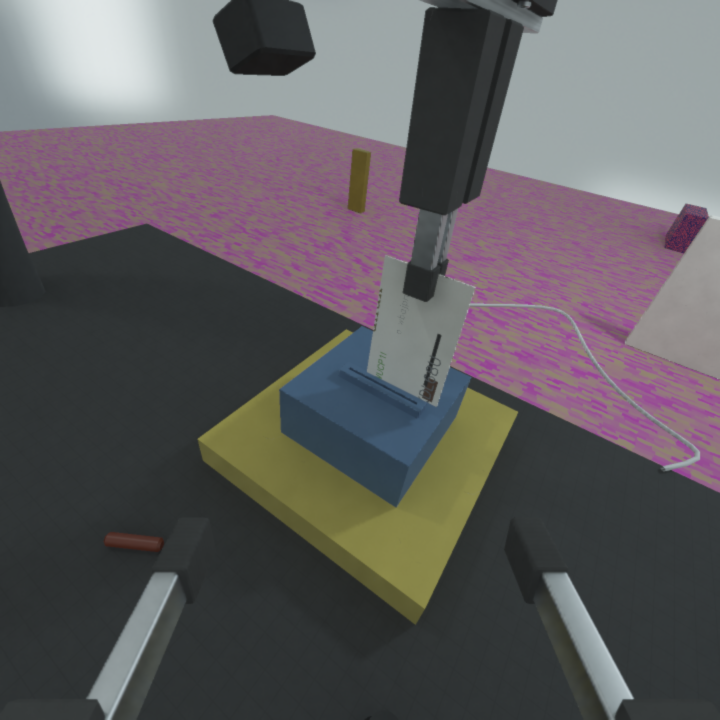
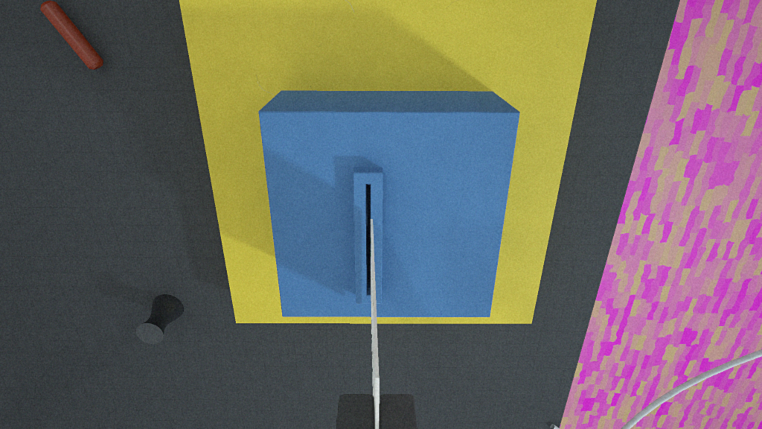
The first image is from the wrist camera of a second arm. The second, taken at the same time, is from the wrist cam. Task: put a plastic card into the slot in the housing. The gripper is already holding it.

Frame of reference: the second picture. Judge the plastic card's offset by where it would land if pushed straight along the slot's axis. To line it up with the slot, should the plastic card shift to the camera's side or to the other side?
the camera's side

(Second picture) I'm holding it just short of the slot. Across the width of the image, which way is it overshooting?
To the right.

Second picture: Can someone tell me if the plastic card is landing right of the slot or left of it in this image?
It's landing right of it.
